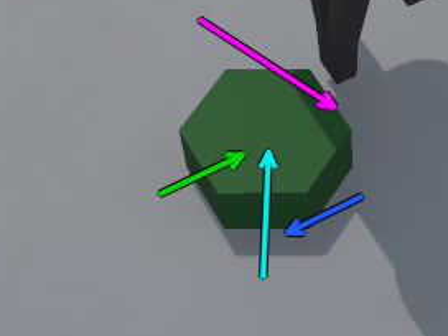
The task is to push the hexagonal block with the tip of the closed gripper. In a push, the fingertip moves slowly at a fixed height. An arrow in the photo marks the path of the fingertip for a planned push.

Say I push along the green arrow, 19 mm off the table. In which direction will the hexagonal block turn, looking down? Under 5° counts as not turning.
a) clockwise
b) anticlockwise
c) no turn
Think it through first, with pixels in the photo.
The push goes from (160, 193) to (242, 155).
In the photo, it goes mostly right.
The center of mass is at (267, 148). Projected to the push's height, it's at (266, 140).
The push's line passes through the center of mass.
Pushing right, through the center of mass, slides it with almost no turn.
Answer: c
